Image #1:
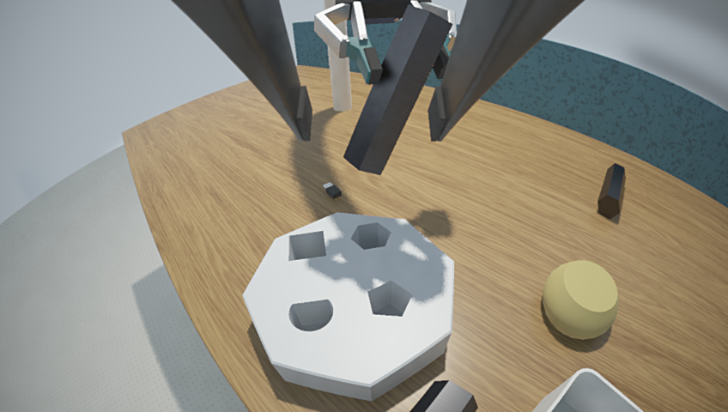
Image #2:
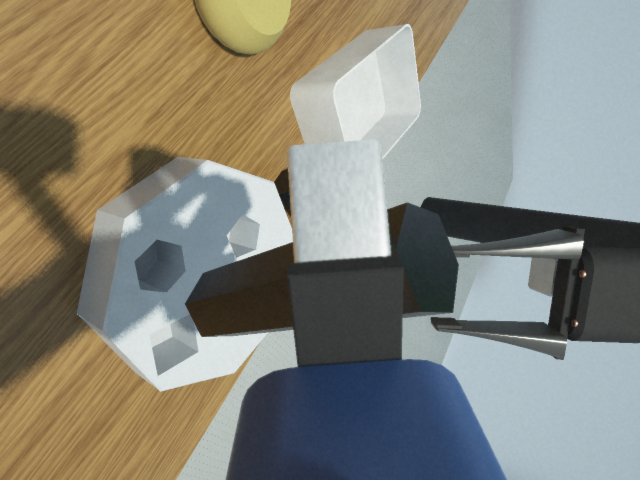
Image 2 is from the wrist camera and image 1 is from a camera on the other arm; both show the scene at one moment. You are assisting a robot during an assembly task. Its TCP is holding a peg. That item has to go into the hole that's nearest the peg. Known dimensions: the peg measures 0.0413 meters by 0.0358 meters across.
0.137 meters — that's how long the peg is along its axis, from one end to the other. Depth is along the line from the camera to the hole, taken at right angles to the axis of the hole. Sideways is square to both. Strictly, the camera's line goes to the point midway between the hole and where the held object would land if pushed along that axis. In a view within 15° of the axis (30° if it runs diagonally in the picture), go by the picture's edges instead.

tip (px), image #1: (364, 162)
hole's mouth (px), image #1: (371, 235)
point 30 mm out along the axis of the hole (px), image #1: (369, 212)
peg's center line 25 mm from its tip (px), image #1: (375, 137)
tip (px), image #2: (218, 304)
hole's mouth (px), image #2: (161, 266)
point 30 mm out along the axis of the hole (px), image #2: (186, 276)
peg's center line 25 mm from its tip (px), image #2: (243, 299)
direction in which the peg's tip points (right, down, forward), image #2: [-0.70, 0.23, 0.67]
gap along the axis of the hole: 78 mm
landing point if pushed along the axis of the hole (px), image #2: (147, 273)
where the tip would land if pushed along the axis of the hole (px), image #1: (368, 228)
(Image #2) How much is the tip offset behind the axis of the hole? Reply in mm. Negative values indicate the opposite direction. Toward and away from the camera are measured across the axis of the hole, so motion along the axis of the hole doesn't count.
-8
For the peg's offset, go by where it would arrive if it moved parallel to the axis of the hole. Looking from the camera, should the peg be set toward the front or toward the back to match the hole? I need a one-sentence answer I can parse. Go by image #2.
It should be set toward the back.
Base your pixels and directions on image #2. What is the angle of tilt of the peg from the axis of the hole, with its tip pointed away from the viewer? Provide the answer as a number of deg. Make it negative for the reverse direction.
18
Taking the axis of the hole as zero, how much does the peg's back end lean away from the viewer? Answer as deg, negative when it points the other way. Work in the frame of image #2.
-18
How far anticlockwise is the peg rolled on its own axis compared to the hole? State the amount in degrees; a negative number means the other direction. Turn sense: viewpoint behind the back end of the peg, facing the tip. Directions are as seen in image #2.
4
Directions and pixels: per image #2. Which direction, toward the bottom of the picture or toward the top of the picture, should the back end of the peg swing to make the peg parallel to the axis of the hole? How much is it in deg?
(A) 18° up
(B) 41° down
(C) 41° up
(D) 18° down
D
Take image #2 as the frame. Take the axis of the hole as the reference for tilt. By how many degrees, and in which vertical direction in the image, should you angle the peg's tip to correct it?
18° up
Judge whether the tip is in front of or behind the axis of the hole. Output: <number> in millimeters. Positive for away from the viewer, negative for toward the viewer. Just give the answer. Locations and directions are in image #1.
11
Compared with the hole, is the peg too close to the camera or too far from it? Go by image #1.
Too far
